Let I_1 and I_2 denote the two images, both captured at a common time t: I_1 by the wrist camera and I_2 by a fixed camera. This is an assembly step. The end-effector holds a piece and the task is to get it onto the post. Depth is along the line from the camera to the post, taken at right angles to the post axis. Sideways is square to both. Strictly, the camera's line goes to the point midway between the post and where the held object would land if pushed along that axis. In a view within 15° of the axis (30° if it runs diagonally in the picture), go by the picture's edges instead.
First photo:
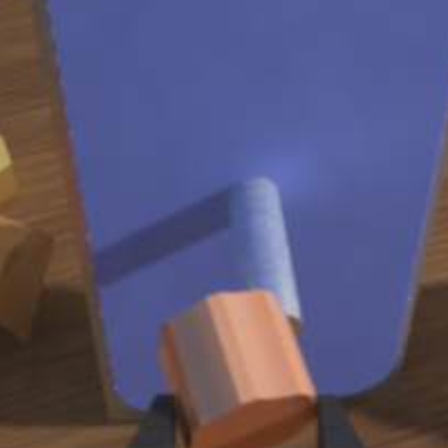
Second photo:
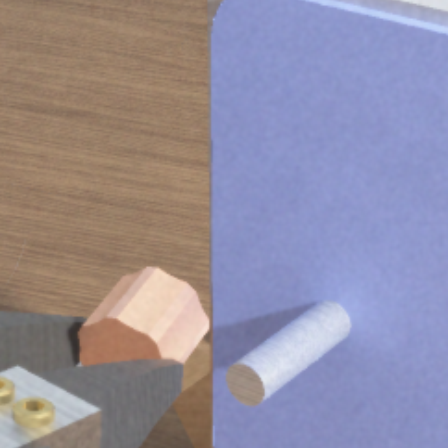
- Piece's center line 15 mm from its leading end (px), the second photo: [123, 360]
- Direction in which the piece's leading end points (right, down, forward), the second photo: [0.41, -0.63, 0.66]
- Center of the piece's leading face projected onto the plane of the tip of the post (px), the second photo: [203, 282]
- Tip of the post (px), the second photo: [245, 384]
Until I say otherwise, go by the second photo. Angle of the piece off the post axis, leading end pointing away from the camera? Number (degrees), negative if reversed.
+1.7
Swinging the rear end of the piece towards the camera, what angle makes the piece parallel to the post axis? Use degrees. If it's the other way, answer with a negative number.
-1.7
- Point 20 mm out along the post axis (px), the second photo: [177, 435]
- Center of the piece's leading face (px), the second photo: [163, 308]
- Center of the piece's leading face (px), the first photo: [219, 325]
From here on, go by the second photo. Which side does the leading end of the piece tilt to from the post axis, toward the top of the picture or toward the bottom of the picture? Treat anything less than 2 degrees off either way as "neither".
Up
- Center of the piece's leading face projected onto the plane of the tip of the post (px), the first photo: [211, 258]
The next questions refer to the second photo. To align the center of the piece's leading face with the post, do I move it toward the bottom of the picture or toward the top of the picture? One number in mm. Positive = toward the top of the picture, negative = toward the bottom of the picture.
-19
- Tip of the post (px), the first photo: [274, 330]
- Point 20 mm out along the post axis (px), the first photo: [293, 445]
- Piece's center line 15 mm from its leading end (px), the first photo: [254, 428]
